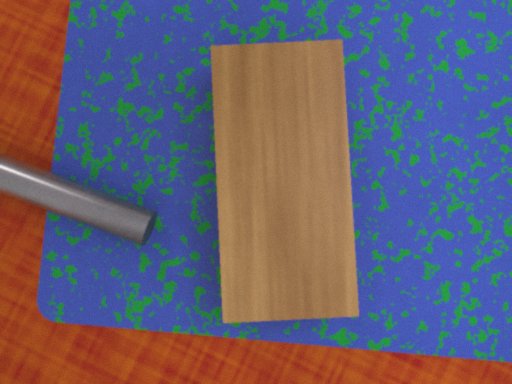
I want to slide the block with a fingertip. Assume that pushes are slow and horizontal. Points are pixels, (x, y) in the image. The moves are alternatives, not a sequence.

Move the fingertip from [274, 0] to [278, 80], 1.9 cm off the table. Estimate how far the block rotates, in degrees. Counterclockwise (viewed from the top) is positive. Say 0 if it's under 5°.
0

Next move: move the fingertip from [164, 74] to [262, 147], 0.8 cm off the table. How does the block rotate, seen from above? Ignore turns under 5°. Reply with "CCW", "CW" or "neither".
CW

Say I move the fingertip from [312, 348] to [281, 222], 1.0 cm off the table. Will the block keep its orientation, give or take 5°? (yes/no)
yes

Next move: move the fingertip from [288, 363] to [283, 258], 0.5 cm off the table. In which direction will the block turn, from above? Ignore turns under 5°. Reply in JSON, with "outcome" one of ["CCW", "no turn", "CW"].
{"outcome": "no turn"}

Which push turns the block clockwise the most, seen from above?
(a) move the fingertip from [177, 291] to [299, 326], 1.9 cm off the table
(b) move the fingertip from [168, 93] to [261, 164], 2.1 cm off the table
(b)

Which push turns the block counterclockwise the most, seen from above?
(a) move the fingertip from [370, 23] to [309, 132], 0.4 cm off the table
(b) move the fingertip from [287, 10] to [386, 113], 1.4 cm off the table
(a)
